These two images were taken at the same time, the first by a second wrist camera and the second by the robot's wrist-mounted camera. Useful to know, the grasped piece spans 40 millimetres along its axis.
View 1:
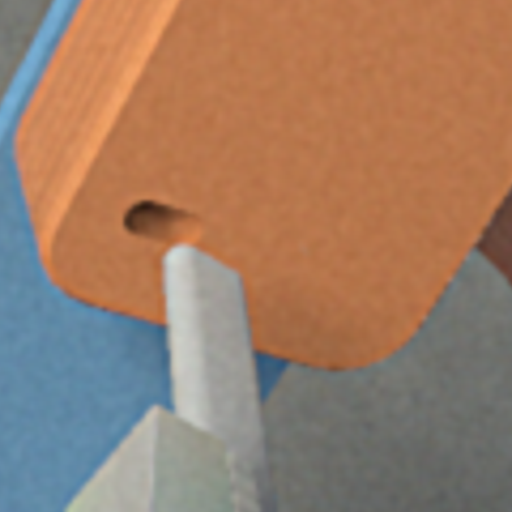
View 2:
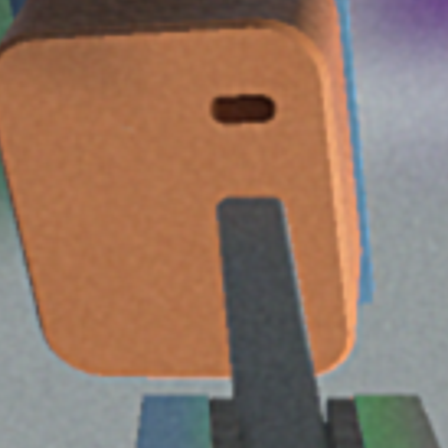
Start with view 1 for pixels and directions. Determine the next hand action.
Tilt the grasped piece's tail end 8 degrees right and 7 degrees farther from the camera, pivoting on its leading end. Twist it 9 degrees counterclockwise, as seen from its tail end. Move the grasped piece 1.6 mm left and 4.4 mm farther from the camera. Then slide it straight in.
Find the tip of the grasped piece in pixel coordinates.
[203, 273]
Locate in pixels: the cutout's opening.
[163, 224]
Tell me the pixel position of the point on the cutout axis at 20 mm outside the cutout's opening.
[219, 372]
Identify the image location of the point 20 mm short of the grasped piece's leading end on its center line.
[221, 434]
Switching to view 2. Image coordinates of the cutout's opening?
[242, 109]
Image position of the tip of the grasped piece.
[250, 208]
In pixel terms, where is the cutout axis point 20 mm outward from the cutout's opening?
[218, 209]
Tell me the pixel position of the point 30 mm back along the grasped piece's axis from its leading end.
[276, 402]
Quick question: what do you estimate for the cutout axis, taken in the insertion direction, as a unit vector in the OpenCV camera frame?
[0.18, -0.46, 0.87]
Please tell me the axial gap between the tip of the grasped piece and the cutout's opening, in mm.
13.5 mm
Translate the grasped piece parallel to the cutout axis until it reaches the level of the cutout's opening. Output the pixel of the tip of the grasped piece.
[264, 142]
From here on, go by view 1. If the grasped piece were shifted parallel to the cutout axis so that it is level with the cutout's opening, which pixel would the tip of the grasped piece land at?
[166, 179]
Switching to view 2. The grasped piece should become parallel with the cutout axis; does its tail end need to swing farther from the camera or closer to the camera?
farther
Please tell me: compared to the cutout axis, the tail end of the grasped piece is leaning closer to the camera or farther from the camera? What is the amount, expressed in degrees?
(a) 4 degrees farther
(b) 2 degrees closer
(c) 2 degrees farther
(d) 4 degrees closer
d
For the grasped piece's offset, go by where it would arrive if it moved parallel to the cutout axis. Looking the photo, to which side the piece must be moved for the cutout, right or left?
Left
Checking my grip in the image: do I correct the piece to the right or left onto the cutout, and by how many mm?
Left, 3.1 mm
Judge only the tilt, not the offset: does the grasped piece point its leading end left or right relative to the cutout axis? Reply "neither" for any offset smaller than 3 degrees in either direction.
left
